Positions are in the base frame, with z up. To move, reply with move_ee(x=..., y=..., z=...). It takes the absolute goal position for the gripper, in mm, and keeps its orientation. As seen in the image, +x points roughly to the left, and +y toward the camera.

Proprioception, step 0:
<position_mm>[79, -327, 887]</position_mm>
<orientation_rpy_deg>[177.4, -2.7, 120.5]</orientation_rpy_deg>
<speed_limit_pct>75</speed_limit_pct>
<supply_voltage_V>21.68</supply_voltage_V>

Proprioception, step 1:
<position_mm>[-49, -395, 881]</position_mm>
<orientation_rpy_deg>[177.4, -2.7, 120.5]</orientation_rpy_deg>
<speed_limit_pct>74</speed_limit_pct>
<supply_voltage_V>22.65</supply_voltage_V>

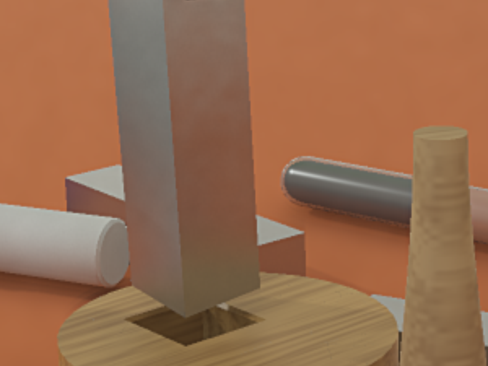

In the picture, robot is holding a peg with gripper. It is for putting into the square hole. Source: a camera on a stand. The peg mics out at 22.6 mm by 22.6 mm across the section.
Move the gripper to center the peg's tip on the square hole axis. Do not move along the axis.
move_ee(x=-48, y=-391, z=881)
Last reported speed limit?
74%
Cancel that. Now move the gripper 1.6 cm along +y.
move_ee(x=-49, y=-379, z=881)
